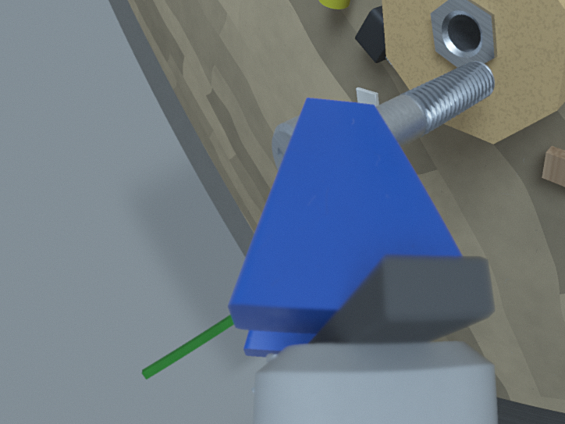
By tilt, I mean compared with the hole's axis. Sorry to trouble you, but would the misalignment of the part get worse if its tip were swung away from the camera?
No
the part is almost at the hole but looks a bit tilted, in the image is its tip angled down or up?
its tip is angled down.
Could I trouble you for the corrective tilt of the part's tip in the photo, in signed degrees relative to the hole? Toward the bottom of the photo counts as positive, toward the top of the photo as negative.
-2°
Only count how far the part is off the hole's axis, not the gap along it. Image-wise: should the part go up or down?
Up
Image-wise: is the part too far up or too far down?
Too far down
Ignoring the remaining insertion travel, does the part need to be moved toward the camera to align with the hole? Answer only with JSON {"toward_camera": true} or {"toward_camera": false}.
{"toward_camera": false}
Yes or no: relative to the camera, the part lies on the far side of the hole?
No
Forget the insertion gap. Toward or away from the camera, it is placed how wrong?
Too much toward the camera
